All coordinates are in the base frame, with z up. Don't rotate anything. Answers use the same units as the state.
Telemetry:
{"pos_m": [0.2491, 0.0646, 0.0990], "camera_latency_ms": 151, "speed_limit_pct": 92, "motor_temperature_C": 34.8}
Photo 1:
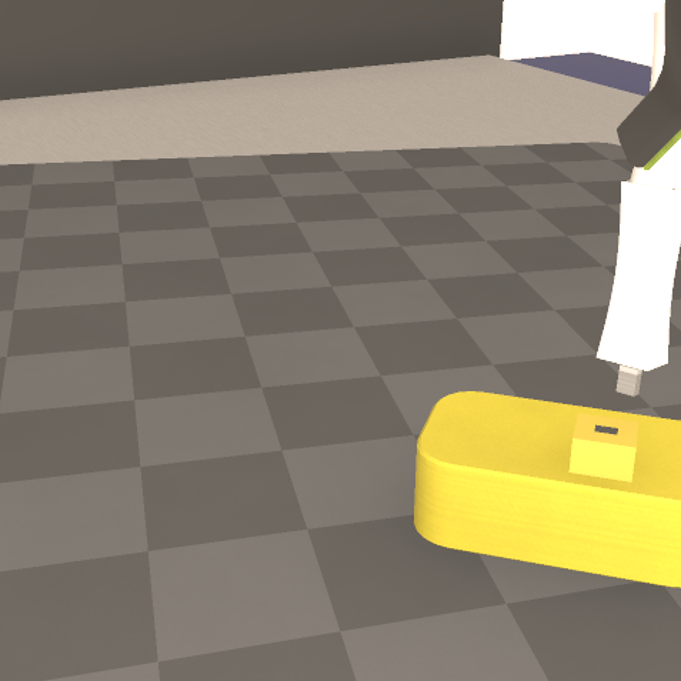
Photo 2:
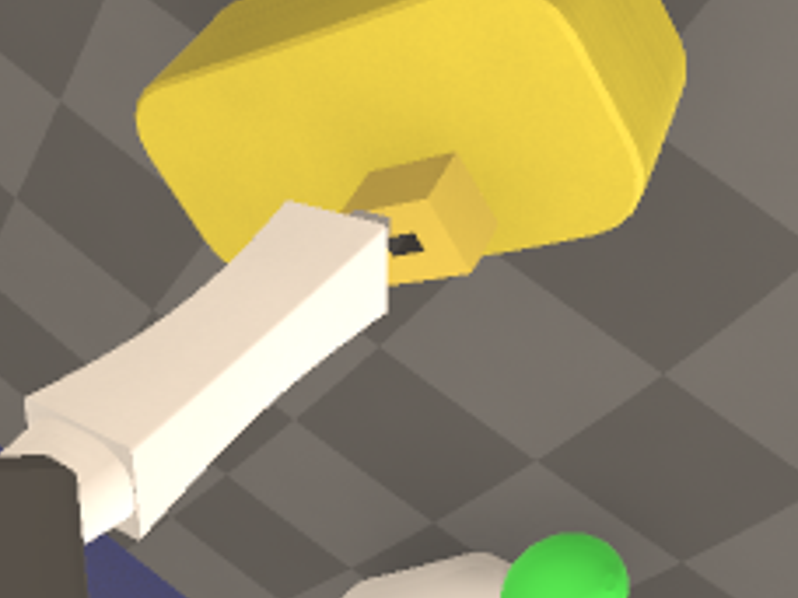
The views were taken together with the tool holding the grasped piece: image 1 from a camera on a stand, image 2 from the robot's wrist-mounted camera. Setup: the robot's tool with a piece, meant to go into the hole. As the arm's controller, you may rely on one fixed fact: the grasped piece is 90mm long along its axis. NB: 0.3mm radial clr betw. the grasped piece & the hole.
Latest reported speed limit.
92%
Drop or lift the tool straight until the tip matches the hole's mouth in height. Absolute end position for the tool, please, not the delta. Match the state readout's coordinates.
[0.2491, 0.0646, 0.0928]
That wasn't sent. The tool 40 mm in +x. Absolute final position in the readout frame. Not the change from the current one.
[0.2891, 0.0646, 0.0990]
